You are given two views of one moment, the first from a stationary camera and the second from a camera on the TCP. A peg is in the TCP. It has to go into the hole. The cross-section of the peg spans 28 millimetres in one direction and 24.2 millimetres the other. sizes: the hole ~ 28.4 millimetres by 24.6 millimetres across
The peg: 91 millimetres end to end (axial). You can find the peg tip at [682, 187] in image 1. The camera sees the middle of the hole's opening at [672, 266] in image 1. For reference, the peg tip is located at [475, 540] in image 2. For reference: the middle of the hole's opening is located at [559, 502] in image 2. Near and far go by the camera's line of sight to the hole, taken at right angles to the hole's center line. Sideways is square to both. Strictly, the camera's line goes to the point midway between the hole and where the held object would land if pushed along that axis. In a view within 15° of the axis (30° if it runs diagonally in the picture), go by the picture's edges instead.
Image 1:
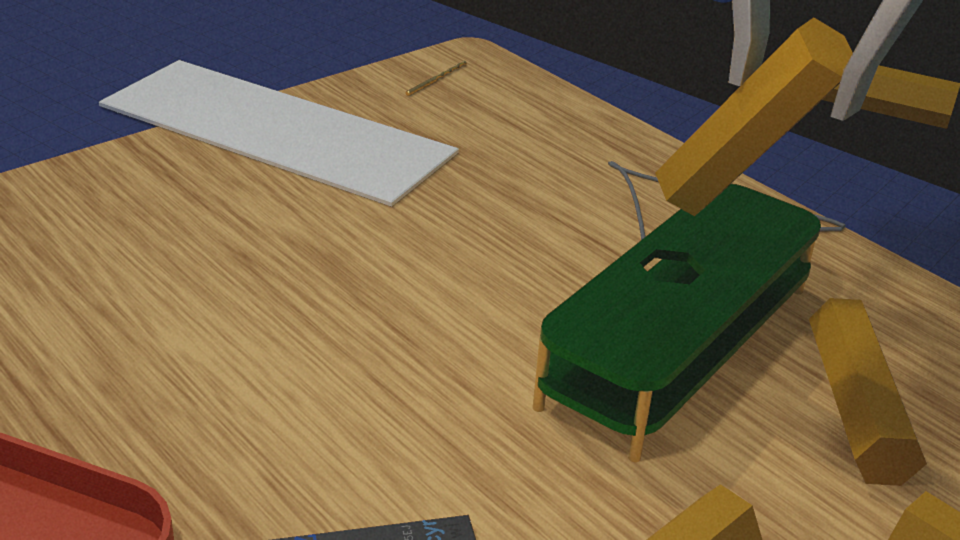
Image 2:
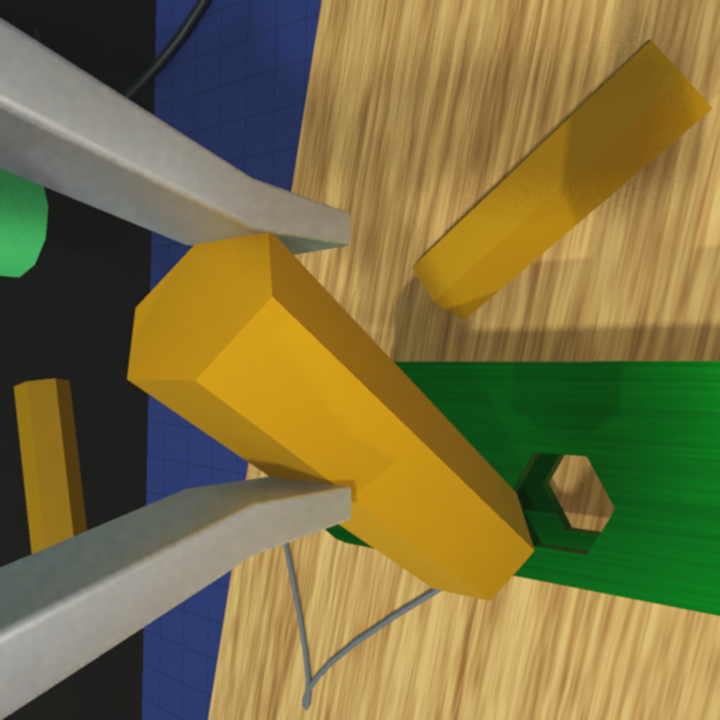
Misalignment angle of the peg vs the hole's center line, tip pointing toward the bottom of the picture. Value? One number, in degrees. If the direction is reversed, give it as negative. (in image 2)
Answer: +28

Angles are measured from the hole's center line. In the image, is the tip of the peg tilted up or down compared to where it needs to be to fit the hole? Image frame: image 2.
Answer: down

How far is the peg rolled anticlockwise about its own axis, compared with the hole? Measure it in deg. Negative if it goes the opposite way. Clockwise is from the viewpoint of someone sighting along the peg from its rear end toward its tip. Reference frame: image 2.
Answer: 0

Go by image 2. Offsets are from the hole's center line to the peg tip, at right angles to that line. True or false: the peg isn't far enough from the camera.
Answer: False
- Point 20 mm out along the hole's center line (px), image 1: [679, 227]
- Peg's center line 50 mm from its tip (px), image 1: [757, 115]
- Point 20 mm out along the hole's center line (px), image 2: [525, 515]
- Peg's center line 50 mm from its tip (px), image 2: [356, 439]
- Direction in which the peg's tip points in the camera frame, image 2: [0.52, 0.52, 0.67]
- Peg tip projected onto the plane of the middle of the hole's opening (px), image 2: [540, 514]
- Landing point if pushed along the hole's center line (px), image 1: [671, 258]

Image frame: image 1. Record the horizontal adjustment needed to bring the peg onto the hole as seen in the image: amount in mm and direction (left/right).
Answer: 1 mm right

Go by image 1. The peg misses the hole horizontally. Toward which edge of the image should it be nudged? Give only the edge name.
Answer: right
